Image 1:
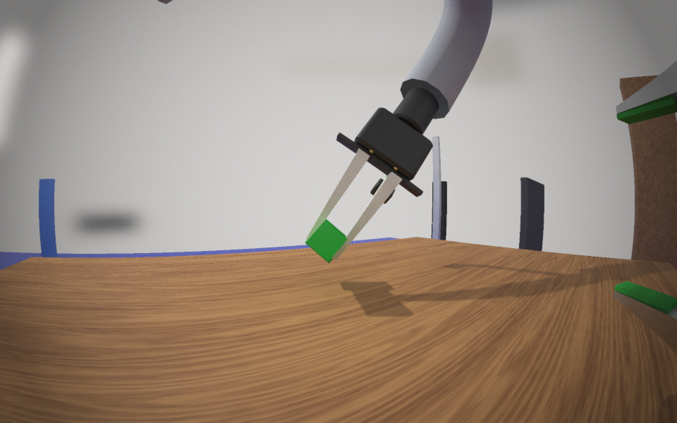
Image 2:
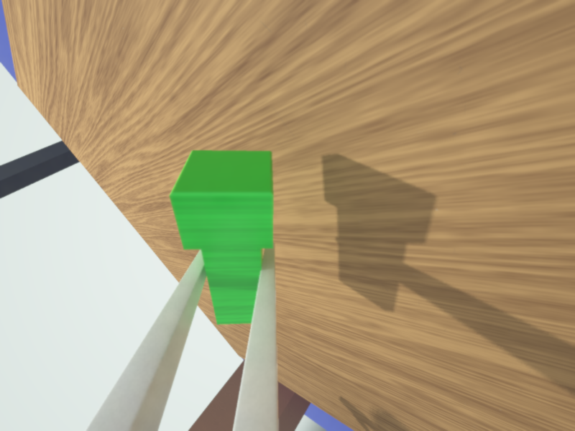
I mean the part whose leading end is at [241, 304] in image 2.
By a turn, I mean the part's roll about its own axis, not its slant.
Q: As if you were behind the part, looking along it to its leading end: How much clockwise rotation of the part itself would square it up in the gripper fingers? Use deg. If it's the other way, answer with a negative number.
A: 5.6
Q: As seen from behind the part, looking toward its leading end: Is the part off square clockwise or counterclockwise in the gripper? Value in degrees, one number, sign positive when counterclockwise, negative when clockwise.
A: 5.6
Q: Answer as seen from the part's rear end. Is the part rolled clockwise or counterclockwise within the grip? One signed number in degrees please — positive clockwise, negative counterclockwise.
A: -5.6
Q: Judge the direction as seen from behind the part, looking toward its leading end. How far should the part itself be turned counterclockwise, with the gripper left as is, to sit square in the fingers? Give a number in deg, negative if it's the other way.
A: -5.6
